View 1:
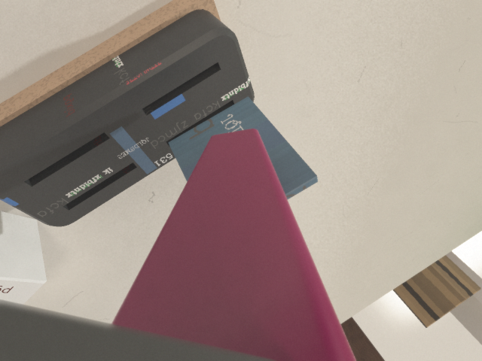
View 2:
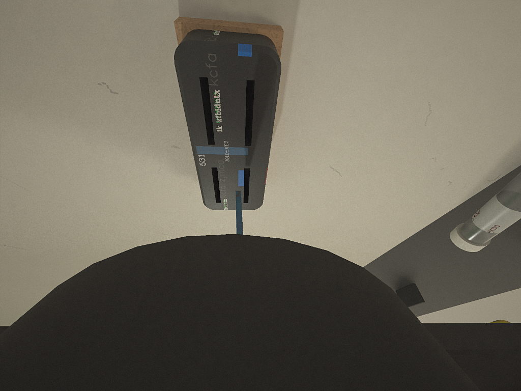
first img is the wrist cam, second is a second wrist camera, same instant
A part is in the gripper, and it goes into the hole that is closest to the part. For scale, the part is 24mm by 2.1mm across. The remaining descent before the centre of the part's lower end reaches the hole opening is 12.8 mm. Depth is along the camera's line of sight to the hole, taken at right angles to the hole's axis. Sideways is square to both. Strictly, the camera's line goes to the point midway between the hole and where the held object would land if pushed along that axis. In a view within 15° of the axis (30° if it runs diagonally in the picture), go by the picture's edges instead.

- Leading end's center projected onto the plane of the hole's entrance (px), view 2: (238, 188)
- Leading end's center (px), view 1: (209, 121)
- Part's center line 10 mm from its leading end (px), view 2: (238, 228)
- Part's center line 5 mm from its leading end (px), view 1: (216, 132)
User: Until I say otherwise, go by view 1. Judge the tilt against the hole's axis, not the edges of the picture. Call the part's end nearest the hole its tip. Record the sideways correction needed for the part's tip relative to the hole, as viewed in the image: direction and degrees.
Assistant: Left, 3°
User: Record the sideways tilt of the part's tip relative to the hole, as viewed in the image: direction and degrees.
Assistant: Right, 3°
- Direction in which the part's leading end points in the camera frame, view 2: [-0.10, -0.71, 0.69]
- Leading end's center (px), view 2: (238, 209)
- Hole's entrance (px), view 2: (246, 187)
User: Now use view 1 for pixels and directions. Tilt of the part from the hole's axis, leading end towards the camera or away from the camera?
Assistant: Away
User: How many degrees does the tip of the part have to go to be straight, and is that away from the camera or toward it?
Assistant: 3°, toward the camera
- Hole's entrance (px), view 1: (182, 88)
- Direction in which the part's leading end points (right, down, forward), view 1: [-0.41, -0.67, 0.61]
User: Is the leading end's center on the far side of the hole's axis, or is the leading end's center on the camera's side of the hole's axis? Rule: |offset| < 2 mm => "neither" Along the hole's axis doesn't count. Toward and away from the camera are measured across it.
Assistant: Far side
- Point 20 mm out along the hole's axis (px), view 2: (246, 221)
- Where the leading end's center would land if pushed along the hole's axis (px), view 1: (190, 96)
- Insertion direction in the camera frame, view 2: [-0.05, -0.75, 0.66]
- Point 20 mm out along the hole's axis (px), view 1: (213, 130)
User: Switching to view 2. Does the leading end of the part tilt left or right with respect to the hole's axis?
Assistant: Left
